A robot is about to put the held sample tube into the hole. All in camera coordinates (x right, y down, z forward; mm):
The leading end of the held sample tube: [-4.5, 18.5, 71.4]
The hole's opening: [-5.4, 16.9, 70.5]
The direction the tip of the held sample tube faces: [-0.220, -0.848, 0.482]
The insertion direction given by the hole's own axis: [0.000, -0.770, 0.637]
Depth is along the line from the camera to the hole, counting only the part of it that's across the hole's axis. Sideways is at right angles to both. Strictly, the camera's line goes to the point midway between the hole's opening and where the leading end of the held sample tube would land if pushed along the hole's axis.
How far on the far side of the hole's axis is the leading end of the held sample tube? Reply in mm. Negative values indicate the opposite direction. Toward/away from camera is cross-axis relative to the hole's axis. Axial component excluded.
2
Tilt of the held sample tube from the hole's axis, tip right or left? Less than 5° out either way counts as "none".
left
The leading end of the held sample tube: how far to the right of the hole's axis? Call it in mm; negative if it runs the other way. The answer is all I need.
1
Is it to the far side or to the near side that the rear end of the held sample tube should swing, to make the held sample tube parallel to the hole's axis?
near side
